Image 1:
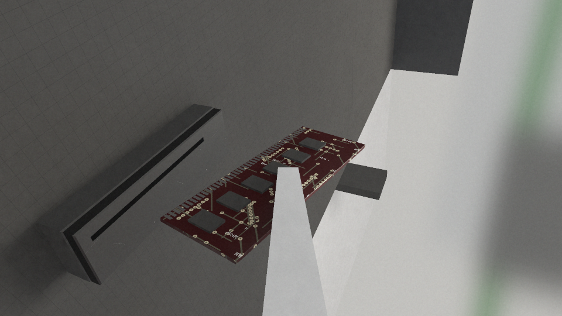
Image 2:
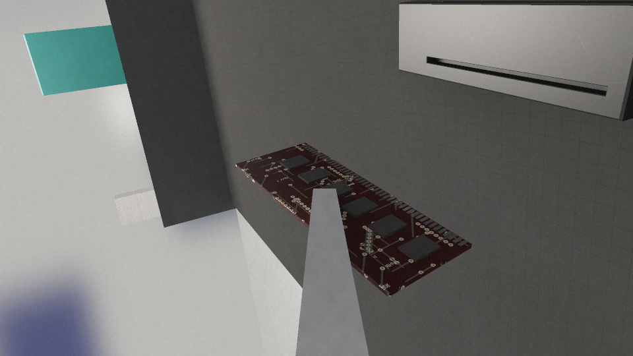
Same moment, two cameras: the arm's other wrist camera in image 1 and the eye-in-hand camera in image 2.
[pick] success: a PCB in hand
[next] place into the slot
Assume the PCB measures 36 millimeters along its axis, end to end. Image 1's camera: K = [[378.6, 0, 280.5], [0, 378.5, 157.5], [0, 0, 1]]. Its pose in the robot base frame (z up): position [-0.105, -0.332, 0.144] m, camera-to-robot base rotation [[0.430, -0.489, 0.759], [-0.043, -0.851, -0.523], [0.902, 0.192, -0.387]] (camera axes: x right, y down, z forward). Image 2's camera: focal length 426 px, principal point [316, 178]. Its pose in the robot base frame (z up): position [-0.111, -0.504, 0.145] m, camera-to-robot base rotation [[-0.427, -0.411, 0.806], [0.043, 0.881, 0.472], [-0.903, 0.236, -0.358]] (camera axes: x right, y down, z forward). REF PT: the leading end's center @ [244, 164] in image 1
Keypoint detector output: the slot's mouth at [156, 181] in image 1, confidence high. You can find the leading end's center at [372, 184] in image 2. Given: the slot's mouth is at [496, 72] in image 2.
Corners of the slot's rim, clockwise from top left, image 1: [92, 235], [202, 138], [203, 141], [94, 240]
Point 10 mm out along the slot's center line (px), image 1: [170, 185]
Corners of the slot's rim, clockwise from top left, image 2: [427, 56], [603, 86], [602, 95], [427, 62]
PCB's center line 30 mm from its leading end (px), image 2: [309, 210]
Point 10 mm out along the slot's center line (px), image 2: [479, 75]
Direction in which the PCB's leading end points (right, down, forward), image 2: [0.81, -0.29, 0.50]
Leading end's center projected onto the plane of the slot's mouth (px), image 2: [500, 148]
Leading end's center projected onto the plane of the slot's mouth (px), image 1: [131, 138]
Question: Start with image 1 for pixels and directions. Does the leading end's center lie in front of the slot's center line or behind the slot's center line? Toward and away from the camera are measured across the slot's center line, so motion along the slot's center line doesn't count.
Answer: In front
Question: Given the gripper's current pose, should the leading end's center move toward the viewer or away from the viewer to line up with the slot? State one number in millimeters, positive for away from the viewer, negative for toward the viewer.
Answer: 27.8
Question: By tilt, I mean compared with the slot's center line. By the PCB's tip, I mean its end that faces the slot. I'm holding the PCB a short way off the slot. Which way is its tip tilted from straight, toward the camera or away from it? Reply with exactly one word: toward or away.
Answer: away
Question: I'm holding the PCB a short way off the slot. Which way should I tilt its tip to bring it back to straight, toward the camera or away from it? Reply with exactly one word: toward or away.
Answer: toward
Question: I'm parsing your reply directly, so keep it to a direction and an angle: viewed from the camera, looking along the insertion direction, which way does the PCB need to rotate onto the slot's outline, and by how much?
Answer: counterclockwise 7°
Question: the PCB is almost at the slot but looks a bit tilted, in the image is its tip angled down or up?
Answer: its tip is angled up.
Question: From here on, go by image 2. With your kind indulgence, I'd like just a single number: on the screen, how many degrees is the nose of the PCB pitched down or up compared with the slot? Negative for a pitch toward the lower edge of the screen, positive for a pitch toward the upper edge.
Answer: +4°
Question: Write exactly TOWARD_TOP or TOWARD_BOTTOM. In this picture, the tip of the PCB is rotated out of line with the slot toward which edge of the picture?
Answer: TOWARD_TOP
